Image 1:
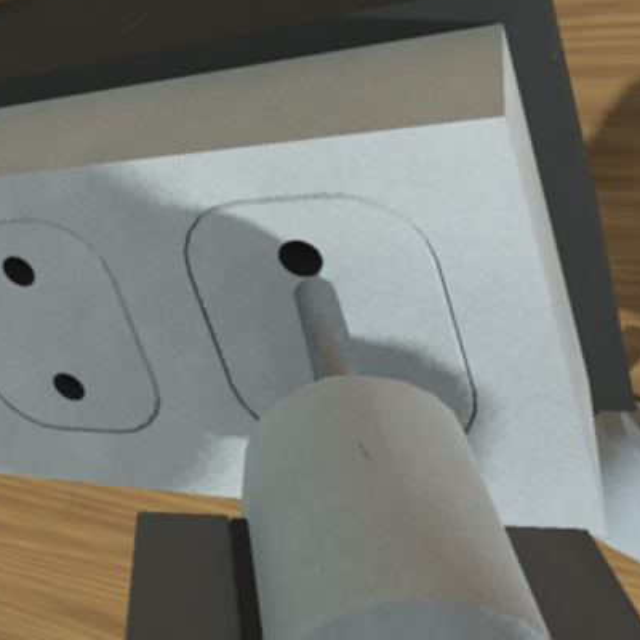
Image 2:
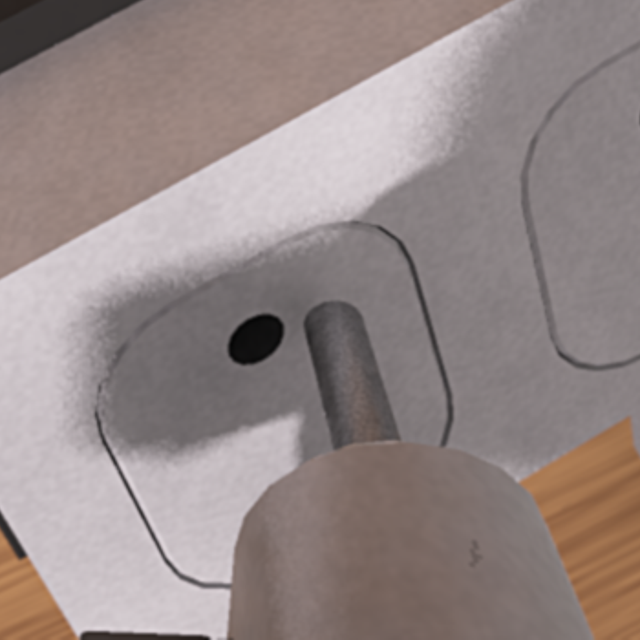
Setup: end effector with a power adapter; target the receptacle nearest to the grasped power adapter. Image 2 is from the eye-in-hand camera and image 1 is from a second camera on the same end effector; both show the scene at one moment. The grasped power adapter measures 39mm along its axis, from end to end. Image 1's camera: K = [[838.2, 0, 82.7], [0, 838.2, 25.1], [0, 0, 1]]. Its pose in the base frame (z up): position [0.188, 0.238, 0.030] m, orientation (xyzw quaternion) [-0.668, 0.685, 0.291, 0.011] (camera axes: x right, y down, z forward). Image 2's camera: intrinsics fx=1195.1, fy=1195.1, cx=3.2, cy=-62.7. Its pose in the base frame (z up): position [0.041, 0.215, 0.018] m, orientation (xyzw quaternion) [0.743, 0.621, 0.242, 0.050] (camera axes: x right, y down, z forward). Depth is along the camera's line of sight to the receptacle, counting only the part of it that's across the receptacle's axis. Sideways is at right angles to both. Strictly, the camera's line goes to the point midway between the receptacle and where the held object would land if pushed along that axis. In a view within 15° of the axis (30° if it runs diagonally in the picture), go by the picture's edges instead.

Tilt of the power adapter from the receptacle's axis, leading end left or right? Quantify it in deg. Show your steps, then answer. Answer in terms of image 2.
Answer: Leading end at [320, 414]
10 mm back along its center line: [347, 524]
If it were straight, that would be at [396, 518]
The difference has a component of 43.7 px left
At about 14.23 px/mm, that's 43.7 / 14.23 = 3.1 mm
Its tail end leans asin(3.1 / 10) = 18° that way, so its leading end points right
=> 18 deg right

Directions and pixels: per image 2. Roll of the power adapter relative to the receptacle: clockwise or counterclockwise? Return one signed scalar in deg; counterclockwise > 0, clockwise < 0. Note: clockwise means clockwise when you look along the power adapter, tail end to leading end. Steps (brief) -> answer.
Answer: Across its leading end, its midline runs from [293, 414] to [348, 415]
Matched to the receptacle, that would run from [294, 421] to [347, 408]
So it's rolled about 21° clockwise
=> -21

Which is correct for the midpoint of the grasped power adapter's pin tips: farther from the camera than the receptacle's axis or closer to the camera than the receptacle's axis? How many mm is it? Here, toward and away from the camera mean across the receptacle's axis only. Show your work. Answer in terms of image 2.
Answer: Image 2: leading end at [320, 414], receptacle at [286, 416]
Image 1: leading end at [305, 357], receptacle at [324, 329]
Let g be the gap along the axis, d the offset away from image 2's camera, and s the offset to the right in image 2
s ≈ 2.3 mm
In image 2 it looks 1.3 mm out along the axis: 0.8 g + 0.59 d - 0.01 s = 1.3
In image 1 it looks 3.5 mm out along the axis: 0.68 g - 0.6 d + 0.42 s = 3.5
Solving: g = 2.6 mm, d = -1.3 mm
=> 1.3 mm closer
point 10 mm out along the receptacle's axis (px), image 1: [307, 396]
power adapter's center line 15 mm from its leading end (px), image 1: [335, 479]
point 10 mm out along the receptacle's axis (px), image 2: [356, 516]
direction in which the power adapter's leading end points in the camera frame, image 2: [0.06, -0.41, 0.91]
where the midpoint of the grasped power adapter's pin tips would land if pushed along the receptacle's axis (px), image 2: [303, 391]
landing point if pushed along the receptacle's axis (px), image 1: [310, 341]

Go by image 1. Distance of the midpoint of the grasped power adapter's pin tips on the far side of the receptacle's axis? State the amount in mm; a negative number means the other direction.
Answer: +2.4

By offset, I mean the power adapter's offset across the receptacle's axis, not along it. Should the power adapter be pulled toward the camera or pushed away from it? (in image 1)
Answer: pulled
